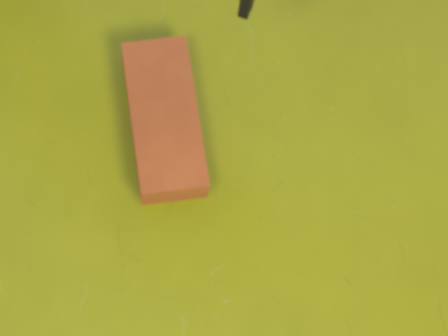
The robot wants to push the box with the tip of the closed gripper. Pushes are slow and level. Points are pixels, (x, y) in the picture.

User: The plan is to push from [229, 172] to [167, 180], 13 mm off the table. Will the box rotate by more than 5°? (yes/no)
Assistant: yes
